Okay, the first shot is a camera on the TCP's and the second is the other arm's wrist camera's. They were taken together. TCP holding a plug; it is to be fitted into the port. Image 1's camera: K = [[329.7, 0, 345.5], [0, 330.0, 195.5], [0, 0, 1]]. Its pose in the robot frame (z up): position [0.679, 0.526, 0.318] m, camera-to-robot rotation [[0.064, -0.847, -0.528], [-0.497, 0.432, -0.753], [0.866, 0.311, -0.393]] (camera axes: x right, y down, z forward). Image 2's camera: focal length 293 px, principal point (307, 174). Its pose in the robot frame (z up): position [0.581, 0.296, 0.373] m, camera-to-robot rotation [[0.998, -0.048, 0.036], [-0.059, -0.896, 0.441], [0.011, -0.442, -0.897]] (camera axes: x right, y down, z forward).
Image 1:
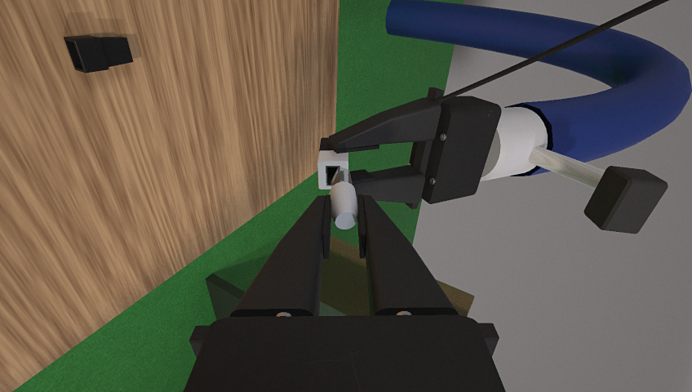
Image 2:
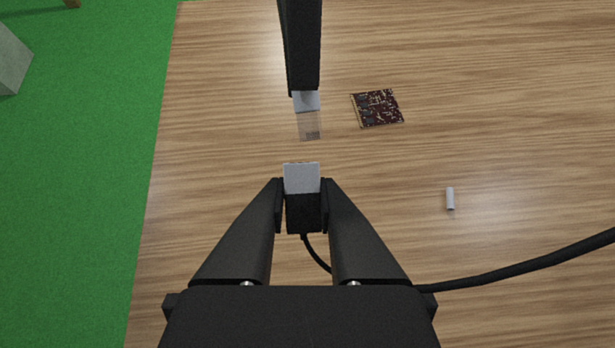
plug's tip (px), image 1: (340, 176)
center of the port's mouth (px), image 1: (333, 175)
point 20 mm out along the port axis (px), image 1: (332, 193)
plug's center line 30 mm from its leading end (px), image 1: (344, 210)
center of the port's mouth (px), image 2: (300, 162)
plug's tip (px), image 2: (311, 139)
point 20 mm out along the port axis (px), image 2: (298, 126)
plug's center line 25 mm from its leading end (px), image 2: (305, 92)
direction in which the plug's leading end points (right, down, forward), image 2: [0.14, 0.98, 0.16]
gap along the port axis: 12.3 mm
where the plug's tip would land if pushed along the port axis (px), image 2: (312, 162)
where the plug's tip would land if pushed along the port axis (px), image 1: (340, 166)
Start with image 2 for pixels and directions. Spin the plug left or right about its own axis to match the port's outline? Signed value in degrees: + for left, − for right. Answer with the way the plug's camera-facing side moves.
-24.2
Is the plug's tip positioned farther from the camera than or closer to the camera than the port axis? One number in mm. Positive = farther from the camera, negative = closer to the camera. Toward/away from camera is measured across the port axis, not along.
-3.6
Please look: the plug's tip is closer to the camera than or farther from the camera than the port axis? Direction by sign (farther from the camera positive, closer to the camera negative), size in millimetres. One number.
-3.6
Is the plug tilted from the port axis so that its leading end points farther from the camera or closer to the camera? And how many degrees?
farther, 5.4°
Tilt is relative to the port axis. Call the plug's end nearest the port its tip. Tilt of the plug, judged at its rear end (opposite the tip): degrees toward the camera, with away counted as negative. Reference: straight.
5.4°
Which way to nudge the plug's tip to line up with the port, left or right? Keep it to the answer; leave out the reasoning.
left
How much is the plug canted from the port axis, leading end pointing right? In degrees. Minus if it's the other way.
+5.6
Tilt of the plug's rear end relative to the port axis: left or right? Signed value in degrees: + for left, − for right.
+5.6
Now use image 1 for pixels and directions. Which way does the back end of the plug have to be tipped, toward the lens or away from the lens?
Toward the lens
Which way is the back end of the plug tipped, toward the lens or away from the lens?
Away from the lens
